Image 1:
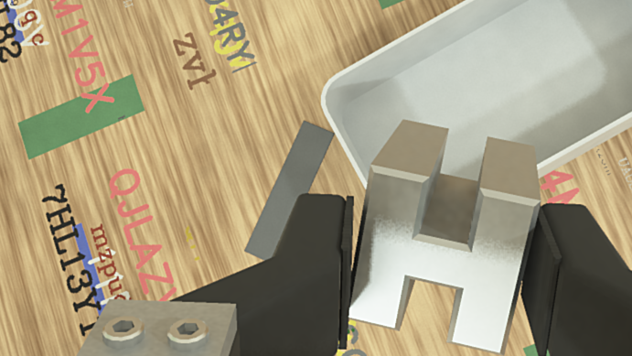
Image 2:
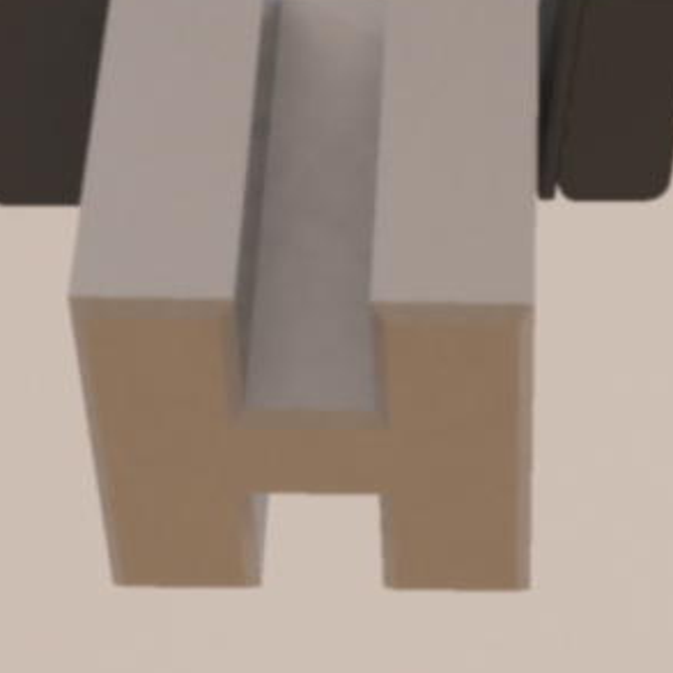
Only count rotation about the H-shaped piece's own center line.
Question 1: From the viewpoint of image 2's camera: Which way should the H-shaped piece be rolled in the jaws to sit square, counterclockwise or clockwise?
Clockwise
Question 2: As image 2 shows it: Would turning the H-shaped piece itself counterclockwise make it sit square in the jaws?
No
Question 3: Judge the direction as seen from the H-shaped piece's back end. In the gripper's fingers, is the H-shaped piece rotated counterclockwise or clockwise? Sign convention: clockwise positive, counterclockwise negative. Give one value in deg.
7
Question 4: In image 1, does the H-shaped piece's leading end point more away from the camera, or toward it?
Away
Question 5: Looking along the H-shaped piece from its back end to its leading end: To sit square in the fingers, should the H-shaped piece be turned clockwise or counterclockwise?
Counterclockwise
